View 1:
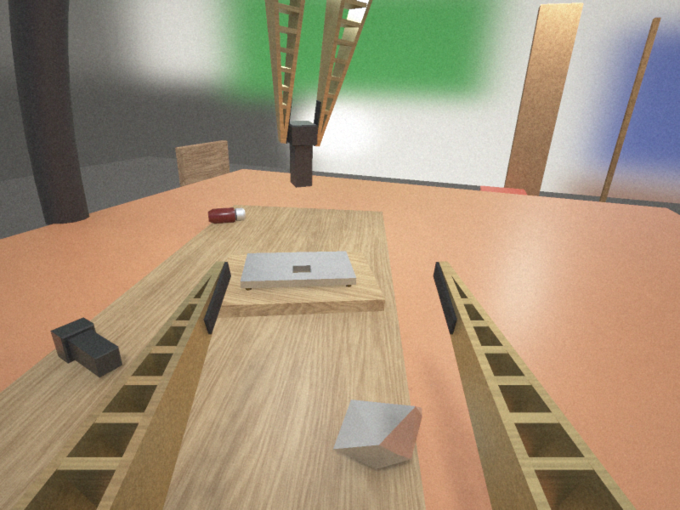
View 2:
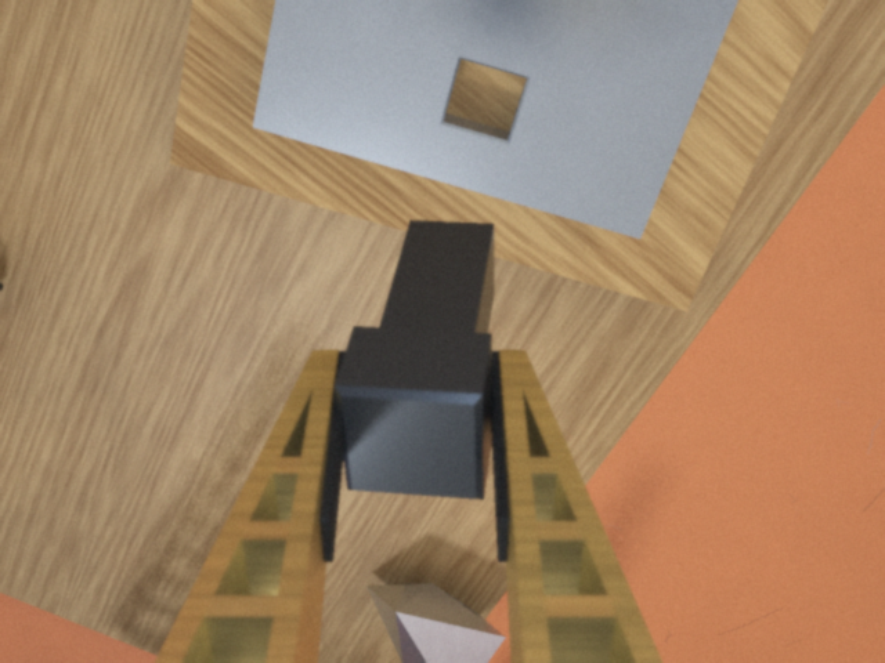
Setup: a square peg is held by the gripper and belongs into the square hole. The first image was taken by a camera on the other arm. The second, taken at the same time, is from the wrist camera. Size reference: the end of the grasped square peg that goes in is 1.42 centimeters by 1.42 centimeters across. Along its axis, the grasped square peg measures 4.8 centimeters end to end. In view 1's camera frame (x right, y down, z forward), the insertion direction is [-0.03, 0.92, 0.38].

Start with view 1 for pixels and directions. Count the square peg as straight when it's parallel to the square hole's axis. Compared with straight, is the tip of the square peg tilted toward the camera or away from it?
The tip is tilted 6° away from the camera.

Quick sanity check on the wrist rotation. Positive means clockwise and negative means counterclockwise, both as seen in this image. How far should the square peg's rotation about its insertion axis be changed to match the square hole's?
16°

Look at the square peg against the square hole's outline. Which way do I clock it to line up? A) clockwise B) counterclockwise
A

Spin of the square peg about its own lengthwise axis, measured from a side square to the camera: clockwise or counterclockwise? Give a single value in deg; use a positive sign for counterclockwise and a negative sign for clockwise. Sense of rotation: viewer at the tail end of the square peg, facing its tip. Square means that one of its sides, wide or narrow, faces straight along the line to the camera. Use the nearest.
18

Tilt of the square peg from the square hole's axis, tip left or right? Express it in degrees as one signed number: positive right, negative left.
0

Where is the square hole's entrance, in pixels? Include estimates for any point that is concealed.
(301,268)

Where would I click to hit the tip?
(301,184)

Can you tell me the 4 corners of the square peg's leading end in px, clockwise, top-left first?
(291,182), (306,181), (311,186), (295,187)

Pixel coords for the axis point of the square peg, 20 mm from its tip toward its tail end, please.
(301,160)

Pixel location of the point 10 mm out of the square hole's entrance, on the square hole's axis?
(301,258)

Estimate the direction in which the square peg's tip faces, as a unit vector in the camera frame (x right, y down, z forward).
[-0.04, 0.88, 0.48]

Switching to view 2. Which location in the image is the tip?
(453,254)

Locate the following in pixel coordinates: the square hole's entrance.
(484,101)

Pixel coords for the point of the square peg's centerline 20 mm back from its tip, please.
(437,325)

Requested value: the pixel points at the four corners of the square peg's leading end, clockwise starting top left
(414,221), (490,224), (491,287), (418,283)

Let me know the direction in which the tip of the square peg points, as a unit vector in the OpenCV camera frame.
[0.13, -0.61, 0.78]

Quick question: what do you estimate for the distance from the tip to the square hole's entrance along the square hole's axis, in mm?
75.2

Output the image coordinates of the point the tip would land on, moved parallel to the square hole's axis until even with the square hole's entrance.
(485,102)

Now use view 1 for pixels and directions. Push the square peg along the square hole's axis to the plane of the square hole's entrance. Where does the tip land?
(301,268)
